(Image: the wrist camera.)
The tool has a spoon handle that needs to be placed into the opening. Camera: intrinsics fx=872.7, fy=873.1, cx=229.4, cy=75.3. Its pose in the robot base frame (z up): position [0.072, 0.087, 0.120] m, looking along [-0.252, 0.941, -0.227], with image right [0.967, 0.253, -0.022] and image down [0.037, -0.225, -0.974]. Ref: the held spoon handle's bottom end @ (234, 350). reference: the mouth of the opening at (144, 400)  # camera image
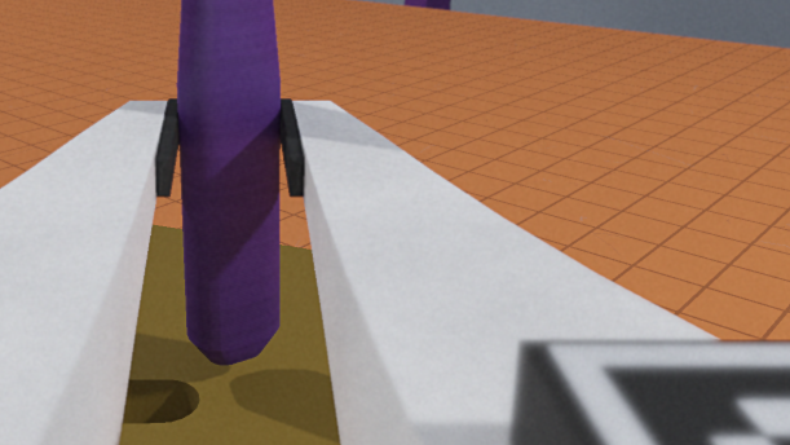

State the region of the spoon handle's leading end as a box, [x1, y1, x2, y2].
[206, 337, 261, 365]
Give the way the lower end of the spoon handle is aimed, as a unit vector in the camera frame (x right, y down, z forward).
[0.02, 0.94, 0.33]
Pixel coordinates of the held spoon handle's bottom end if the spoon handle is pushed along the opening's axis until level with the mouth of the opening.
(234, 375)
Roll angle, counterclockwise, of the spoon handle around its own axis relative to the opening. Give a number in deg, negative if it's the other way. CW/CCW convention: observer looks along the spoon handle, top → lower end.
+26
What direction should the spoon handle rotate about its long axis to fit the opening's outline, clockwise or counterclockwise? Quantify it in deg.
clockwise, 26 deg
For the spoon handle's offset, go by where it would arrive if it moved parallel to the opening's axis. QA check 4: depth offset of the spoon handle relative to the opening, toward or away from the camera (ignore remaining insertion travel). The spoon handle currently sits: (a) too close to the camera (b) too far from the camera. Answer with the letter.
b
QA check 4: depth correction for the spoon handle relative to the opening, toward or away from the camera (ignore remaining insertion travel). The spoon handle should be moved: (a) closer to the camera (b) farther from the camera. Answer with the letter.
a
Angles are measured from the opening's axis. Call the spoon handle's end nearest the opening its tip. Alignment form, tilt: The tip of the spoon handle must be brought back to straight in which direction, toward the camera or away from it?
The tip must be brought back 6° toward the camera.
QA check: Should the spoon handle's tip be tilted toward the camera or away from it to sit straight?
The tip should be tilted 6° toward the camera.
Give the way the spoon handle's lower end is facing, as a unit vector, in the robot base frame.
[-0.03, 0.10, -0.99]
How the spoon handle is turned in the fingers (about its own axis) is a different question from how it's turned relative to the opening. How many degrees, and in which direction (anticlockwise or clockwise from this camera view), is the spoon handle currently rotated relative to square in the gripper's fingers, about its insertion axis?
25°, anticlockwise
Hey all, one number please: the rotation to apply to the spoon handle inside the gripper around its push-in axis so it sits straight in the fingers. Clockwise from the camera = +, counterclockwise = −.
25°
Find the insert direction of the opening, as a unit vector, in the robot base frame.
[0.00, 0.00, -1.00]
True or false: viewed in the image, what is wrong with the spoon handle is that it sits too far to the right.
True
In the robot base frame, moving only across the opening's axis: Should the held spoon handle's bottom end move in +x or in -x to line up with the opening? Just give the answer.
-x
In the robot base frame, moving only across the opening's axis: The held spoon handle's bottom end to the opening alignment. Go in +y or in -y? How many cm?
-y, 0.86 cm
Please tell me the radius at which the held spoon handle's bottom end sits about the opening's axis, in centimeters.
1.35 cm
